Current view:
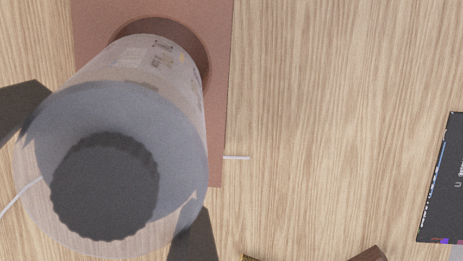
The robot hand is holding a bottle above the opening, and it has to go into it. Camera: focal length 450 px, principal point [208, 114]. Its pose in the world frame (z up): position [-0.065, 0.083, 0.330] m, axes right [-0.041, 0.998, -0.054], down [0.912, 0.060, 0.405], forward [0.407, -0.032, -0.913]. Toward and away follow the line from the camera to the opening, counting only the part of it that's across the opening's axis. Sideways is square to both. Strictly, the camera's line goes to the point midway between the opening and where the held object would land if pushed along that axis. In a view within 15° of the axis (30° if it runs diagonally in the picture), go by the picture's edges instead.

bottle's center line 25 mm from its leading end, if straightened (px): [137, 107]
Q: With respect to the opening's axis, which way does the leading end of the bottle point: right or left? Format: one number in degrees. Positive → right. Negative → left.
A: -1
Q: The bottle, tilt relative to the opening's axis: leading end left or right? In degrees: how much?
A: 1° left
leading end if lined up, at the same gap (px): [148, 86]
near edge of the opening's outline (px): [180, 24]
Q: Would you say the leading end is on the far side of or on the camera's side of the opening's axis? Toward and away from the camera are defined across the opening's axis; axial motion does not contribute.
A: far side
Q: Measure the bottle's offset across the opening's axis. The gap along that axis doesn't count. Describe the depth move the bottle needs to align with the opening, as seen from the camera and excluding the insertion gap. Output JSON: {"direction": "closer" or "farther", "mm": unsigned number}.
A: {"direction": "closer", "mm": 3}
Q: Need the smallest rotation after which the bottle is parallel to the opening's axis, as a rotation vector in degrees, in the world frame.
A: [5, 7, 0]
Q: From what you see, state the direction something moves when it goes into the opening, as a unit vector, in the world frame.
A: [0.00, 0.00, -1.00]
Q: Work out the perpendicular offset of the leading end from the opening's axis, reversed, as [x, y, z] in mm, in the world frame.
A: [-2.2, 1.7, 0.0]
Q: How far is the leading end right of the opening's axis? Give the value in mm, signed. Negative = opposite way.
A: -1
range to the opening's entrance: 28.1 cm
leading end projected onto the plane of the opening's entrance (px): [154, 72]
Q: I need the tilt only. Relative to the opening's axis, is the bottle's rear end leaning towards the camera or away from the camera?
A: towards
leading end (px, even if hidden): [145, 89]
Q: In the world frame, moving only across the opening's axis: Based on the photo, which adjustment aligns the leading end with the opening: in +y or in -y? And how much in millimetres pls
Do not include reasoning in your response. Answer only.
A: 2 mm +y
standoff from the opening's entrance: 29 mm
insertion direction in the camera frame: [0.05, -0.40, 0.91]
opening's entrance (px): [157, 69]
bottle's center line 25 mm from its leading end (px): [141, 101]
